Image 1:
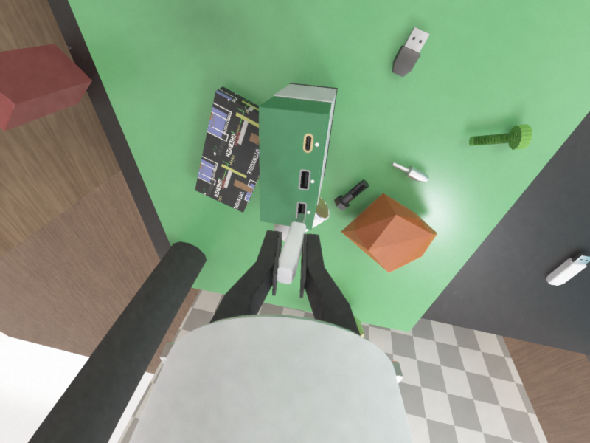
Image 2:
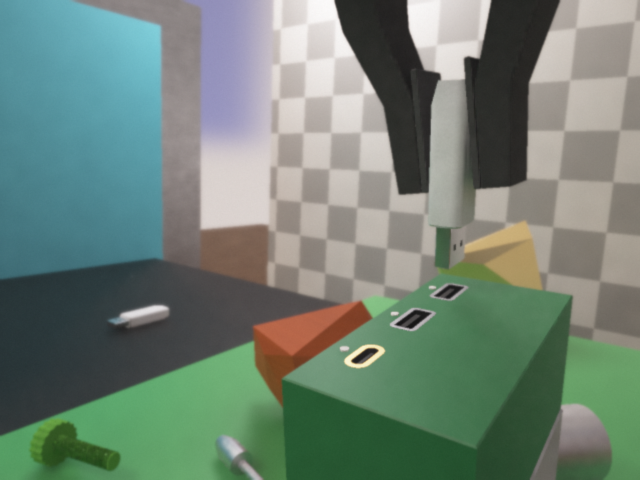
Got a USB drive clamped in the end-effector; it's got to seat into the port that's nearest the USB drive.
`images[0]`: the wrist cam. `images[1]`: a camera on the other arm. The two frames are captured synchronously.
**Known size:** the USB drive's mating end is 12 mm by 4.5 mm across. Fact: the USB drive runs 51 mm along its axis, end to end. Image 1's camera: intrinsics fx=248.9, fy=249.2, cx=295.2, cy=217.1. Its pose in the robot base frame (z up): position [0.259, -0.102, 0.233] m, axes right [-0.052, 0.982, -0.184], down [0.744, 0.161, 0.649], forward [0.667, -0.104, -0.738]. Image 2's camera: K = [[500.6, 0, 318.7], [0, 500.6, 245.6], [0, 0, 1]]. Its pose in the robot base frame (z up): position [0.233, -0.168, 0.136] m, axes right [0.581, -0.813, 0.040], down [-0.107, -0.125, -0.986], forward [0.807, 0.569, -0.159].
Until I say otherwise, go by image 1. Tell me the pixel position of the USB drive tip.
[301, 220]

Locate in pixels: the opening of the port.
[301, 210]

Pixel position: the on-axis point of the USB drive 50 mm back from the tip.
[284, 274]

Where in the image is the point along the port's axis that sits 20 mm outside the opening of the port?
[296, 228]

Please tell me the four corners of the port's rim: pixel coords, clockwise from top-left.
[298, 202], [305, 204], [303, 218], [297, 217]

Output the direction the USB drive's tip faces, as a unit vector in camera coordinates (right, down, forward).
[0.18, -0.55, 0.82]

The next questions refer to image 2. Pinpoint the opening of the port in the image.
[449, 291]

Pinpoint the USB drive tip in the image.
[449, 263]

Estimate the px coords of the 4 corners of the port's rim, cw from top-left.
[432, 296], [449, 284], [465, 287], [449, 299]

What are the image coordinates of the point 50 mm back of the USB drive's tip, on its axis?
[457, 83]

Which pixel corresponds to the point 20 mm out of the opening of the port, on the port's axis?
[452, 224]

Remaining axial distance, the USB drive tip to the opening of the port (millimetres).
7.7 mm

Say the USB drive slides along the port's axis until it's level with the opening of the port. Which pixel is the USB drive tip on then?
[448, 288]

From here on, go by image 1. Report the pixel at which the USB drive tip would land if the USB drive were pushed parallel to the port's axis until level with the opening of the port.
[302, 214]

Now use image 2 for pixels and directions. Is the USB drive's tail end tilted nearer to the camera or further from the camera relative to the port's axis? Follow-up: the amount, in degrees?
nearer, 1°

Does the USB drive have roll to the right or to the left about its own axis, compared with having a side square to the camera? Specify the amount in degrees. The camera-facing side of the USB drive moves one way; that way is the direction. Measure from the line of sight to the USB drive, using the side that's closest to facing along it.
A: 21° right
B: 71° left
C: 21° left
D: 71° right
C

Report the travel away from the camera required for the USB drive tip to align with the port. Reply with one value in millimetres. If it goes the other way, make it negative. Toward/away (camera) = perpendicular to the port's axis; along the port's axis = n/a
-3.0

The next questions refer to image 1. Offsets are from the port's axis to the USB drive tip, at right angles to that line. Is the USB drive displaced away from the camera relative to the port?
Yes

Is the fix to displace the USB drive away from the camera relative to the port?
No

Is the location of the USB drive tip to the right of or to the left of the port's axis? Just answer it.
right
